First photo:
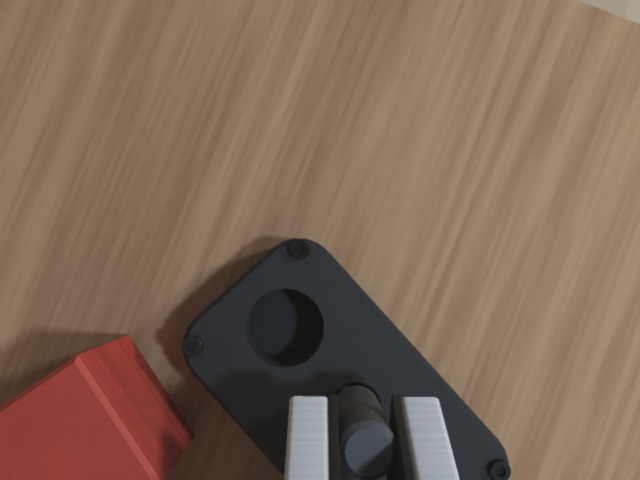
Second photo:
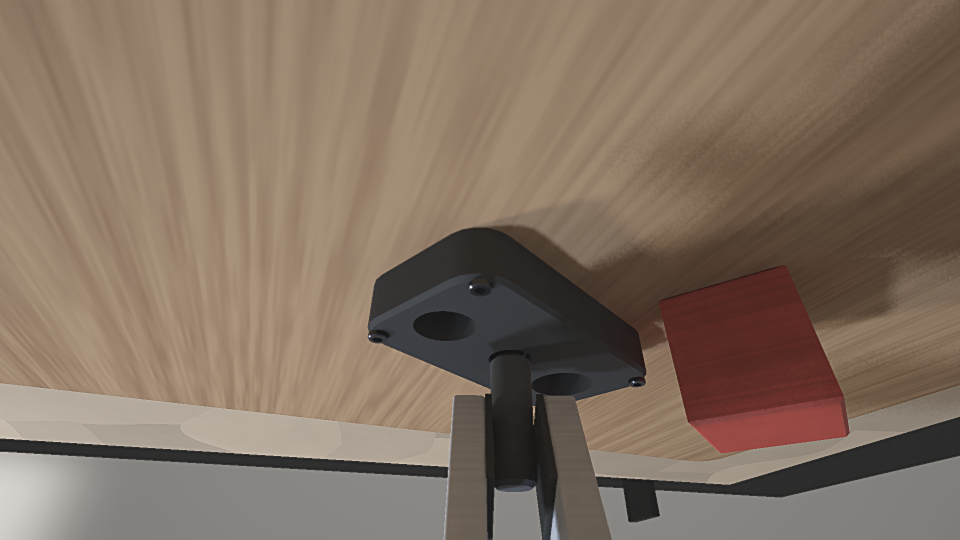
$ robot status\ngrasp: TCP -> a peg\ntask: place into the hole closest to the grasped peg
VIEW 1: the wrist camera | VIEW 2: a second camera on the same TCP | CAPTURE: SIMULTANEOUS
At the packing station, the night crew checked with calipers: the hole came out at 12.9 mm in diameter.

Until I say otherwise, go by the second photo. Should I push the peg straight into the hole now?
Yes. It's lined up and straight, so push it straight in.
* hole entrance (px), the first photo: [356, 407]
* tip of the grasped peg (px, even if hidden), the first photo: [355, 407]
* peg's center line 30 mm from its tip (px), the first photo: [365, 440]
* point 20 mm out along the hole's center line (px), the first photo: [361, 427]
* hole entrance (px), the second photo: [510, 359]
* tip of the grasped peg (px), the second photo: [510, 359]
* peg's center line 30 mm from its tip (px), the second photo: [513, 457]
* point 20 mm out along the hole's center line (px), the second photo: [512, 421]
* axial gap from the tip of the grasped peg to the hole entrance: 0.02 cm
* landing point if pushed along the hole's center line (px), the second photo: [510, 359]
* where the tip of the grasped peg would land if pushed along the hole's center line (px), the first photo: [355, 407]
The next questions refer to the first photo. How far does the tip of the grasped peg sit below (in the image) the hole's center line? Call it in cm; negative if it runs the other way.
0.00
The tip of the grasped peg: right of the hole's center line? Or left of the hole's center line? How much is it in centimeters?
left, 0.01 cm
